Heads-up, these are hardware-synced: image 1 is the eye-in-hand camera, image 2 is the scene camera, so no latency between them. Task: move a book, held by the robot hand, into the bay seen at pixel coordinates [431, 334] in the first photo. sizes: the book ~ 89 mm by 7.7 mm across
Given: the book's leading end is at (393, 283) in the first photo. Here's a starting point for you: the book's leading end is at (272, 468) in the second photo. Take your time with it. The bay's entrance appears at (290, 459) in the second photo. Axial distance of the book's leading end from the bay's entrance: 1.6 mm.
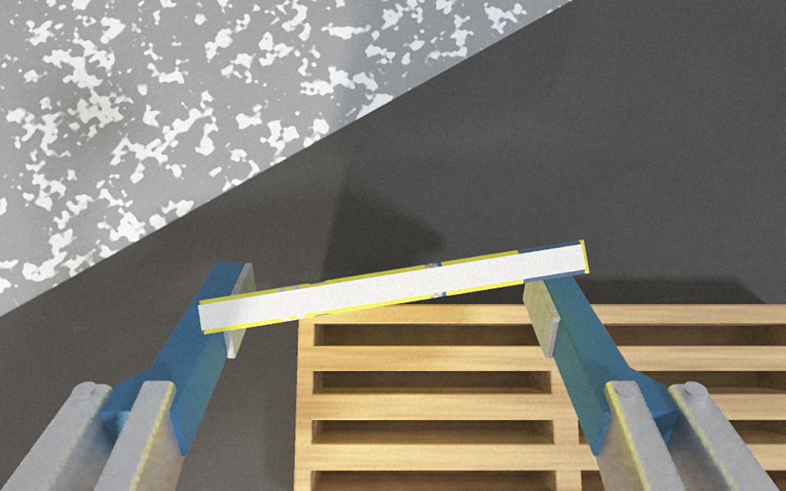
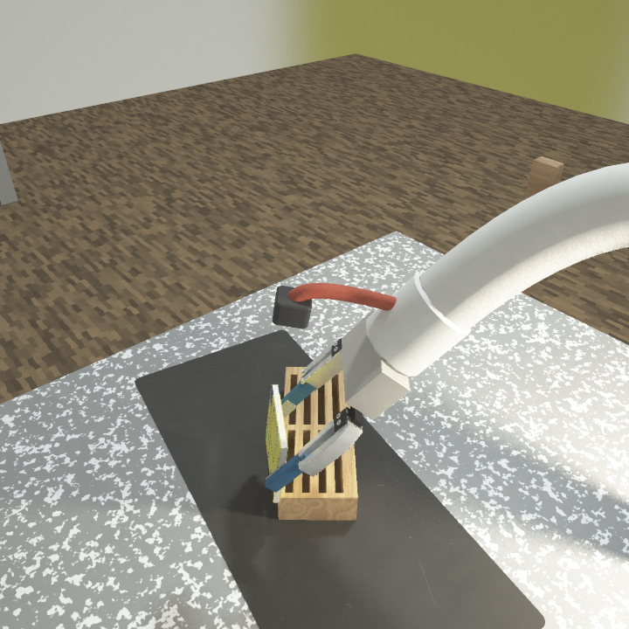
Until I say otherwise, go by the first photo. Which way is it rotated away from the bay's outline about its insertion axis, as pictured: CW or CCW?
CCW
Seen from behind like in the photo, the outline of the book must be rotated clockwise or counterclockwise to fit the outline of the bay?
clockwise
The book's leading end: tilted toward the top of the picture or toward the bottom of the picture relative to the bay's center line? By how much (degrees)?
Up, 7 degrees
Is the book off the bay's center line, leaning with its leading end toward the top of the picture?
Yes
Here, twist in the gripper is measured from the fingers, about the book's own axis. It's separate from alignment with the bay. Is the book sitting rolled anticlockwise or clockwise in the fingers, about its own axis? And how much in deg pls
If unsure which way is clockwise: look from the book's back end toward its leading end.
Anticlockwise, 9 degrees
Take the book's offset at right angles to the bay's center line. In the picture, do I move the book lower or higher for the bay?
Move it lower in the picture.
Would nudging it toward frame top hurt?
Yes
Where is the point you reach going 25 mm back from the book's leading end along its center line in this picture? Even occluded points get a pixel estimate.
(393, 284)
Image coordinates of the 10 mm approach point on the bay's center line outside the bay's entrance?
(433, 334)
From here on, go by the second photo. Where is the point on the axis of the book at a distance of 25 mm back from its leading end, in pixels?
(274, 453)
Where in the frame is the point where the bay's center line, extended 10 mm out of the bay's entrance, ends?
(290, 453)
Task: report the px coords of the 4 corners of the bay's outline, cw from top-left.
(288, 429), (295, 429), (292, 492), (284, 492)
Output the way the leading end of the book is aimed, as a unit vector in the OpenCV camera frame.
[-0.13, 0.80, 0.58]
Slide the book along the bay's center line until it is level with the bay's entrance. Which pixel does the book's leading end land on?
(272, 469)
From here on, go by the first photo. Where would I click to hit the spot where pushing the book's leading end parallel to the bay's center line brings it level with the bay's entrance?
(393, 284)
